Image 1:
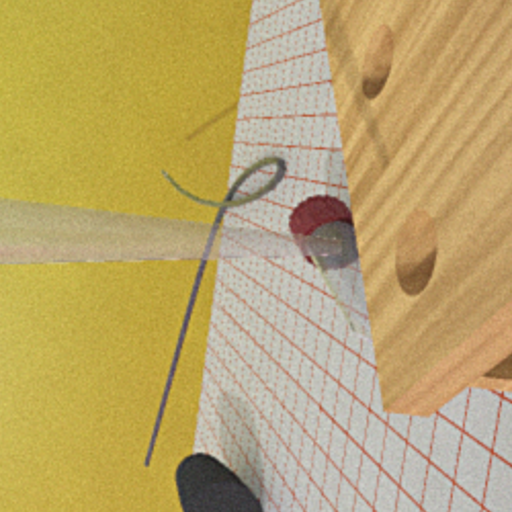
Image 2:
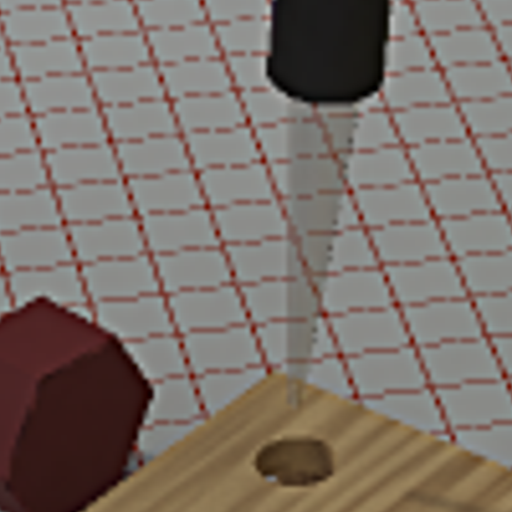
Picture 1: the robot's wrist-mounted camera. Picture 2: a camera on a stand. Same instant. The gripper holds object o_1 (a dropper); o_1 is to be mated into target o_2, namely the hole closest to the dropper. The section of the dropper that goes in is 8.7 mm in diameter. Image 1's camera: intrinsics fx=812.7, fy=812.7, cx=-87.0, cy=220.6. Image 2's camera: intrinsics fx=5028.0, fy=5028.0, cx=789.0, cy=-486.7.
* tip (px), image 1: (340, 247)
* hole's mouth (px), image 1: (415, 252)
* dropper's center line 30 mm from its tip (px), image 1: (71, 234)
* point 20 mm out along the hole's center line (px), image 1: (229, 234)
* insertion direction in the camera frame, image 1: [0.98, 0.10, -0.15]
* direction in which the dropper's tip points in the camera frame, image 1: [0.97, 0.04, -0.24]
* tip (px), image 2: (294, 402)
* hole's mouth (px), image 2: (296, 461)
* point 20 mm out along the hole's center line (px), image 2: (297, 315)
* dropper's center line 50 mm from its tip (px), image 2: (331, 8)
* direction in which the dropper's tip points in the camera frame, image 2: [-0.11, 0.94, 0.32]
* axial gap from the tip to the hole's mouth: 8 mm
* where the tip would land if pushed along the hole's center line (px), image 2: (294, 460)
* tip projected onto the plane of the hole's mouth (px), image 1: (415, 254)
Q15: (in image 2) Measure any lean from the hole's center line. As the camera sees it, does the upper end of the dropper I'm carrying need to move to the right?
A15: No
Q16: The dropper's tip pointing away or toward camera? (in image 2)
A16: toward
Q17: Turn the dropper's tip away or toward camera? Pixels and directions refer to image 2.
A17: away
